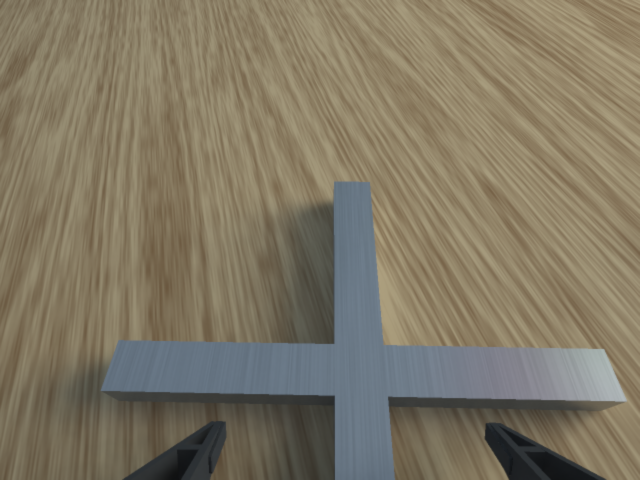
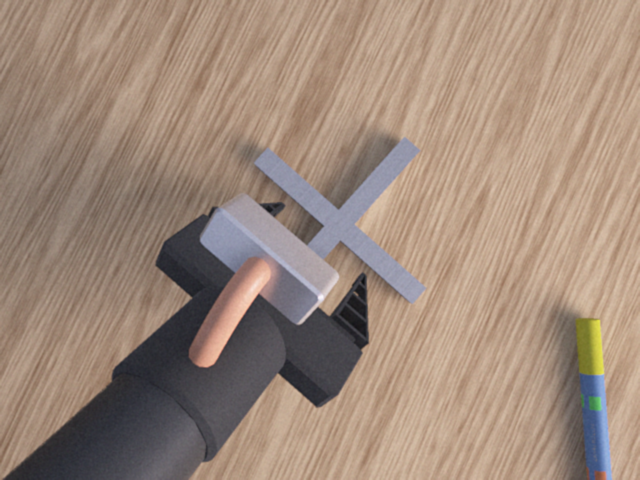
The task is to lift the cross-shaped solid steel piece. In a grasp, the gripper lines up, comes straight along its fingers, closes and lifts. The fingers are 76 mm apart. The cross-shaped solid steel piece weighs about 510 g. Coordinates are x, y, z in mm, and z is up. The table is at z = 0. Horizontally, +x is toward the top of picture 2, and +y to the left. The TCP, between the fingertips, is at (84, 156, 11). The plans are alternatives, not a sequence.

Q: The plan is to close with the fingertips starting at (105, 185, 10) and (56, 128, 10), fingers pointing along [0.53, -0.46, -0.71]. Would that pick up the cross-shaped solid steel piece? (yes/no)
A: yes

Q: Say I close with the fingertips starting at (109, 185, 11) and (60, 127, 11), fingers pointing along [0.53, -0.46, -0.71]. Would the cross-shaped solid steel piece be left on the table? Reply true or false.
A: false

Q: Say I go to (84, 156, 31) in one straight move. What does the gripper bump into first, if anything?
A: Nothing

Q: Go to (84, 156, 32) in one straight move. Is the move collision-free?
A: Yes

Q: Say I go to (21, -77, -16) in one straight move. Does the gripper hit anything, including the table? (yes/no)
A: yes
